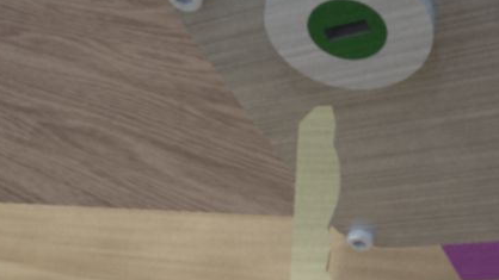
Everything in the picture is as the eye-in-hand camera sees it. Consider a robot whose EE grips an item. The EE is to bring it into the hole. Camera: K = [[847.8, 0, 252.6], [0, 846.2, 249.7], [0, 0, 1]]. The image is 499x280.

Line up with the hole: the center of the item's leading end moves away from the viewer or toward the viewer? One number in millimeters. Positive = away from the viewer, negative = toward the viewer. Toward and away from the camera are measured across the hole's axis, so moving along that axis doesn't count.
0.1

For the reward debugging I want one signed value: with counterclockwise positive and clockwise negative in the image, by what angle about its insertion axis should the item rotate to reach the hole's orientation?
24°

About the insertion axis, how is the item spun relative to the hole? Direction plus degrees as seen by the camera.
CW 24°

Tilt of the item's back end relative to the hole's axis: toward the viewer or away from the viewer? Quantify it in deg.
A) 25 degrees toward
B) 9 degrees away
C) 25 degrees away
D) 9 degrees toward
B

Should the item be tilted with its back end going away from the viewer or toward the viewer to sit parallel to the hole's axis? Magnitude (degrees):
9 degrees toward

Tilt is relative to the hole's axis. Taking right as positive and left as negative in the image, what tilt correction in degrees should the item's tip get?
11°

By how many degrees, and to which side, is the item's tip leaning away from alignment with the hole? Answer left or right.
11 degrees, left

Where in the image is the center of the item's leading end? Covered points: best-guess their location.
(324, 109)

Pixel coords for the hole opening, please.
(346, 30)

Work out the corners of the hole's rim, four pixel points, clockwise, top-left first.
(322, 28), (365, 18), (372, 31), (329, 41)

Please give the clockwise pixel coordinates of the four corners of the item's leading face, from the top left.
(316, 105), (331, 105), (332, 113), (317, 114)

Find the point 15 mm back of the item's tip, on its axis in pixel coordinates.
(320, 199)

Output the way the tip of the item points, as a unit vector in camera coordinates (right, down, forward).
[0.07, -0.93, 0.35]

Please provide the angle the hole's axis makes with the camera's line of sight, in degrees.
45

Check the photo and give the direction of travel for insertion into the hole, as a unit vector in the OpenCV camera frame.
[0.25, -0.84, 0.49]

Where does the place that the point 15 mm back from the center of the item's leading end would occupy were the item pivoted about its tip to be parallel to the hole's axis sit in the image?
(303, 188)

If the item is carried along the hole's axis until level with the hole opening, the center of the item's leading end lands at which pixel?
(346, 29)

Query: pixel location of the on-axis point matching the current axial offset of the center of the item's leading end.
(325, 110)
